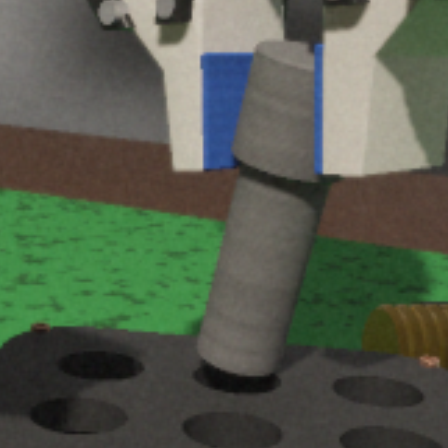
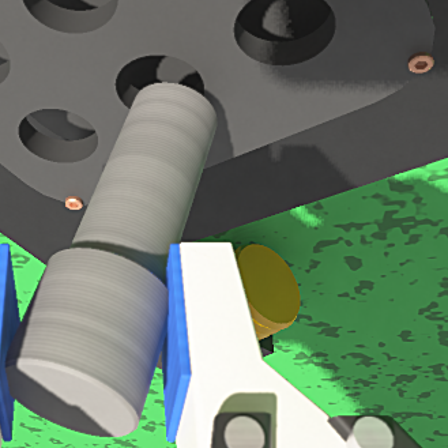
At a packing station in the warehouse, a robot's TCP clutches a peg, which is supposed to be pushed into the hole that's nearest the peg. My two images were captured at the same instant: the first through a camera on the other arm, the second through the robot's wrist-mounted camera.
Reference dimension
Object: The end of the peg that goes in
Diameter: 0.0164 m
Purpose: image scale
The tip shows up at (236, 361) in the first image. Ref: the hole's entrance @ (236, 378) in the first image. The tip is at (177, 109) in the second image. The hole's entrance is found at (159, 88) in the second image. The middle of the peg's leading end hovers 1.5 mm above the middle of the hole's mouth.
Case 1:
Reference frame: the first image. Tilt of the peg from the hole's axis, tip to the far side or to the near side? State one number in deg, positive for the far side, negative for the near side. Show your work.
If it were straight, the peg would be seen about 71° from end-on
It's seen about 64° from end-on
Its back end leans 71 - 64 = 7° to the near side, so its tip points to the far side
So: 7
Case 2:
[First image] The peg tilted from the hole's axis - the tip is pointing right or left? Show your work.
Tip at (236, 361)
50 mm back along its center line: (301, 114)
If it were straight, that would be at (258, 102)
The difference has a component of 42.7 px right
At about 5.7 px/mm, that's 42.7 / 5.7 = 7.5 mm
Its back end leans asin(7.5 / 50) = 9° that way, so its tip points left
So: Left
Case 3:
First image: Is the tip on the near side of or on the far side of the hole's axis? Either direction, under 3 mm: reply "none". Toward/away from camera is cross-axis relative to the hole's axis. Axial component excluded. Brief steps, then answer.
The first image: tip at (236, 361), hole at (236, 378)
The second image: tip at (177, 109), hole at (159, 88)
Let g be the gap along the axis, d the offset away from the first image's camera, and s the offset to the right in the first image
s ≈ -0.4 mm
In the first image it looks 3.1 mm out along the axis: 0.94 g + 0.34 d = 3.1
In the second image it looks 3.7 mm across the axis (right is positive): 0.65 d - 0.76 s = 3.7
Solving: g = 1.4 mm, d = 5.2 mm
So: Far side
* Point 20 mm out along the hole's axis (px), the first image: (245, 277)
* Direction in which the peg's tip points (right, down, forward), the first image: [-0.17, 0.88, 0.44]
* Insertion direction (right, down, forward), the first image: [-0.05, 0.95, 0.30]
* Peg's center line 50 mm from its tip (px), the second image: (90, 337)
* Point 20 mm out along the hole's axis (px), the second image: (151, 169)
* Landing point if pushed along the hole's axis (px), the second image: (177, 103)
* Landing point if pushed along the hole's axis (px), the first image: (235, 368)
